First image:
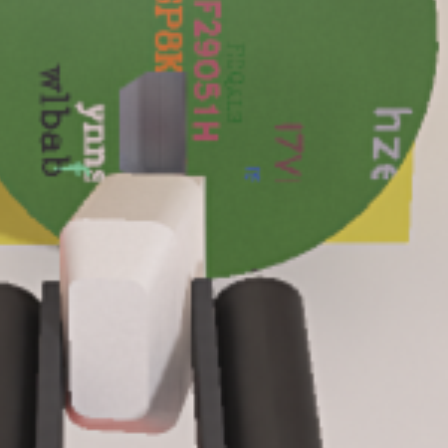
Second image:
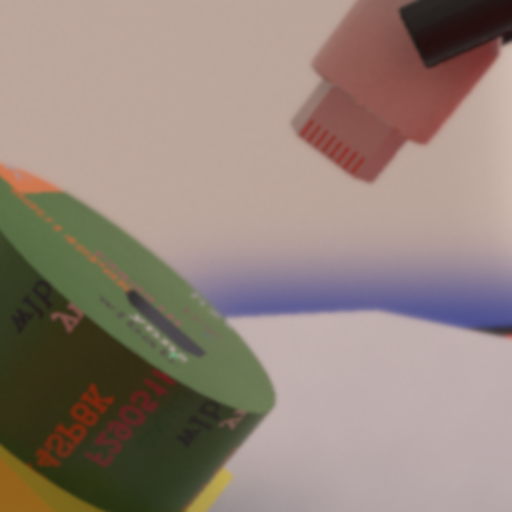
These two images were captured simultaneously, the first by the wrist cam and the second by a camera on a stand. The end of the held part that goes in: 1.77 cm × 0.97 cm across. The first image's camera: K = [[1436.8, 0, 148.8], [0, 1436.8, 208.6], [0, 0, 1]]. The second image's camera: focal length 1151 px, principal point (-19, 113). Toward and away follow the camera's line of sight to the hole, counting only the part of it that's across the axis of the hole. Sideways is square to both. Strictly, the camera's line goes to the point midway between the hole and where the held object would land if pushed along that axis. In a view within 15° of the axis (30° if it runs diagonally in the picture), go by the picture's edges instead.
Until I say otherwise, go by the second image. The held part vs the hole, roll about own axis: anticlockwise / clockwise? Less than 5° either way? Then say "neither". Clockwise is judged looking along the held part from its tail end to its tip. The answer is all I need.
neither
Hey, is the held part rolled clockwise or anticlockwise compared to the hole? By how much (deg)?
anticlockwise, 1°
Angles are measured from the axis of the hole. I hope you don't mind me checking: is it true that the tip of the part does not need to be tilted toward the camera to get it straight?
No
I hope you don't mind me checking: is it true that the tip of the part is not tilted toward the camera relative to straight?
Yes
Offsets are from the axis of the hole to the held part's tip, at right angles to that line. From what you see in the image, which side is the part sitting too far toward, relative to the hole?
The right
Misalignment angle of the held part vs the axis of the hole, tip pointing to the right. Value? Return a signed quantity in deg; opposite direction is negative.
1
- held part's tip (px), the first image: (166, 242)
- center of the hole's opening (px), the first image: (153, 130)
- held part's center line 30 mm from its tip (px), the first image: (120, 328)
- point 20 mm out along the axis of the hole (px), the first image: (156, 164)
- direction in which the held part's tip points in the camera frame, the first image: [0.18, -0.28, 0.94]
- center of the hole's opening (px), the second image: (163, 323)
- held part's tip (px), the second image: (330, 152)
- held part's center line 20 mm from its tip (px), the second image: (400, 62)
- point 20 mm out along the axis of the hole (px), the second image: (230, 241)
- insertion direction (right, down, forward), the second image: [-0.58, 0.79, 0.20]
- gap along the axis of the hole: 43.8 mm
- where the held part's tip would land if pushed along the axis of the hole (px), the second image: (179, 337)
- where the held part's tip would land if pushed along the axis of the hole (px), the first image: (157, 154)
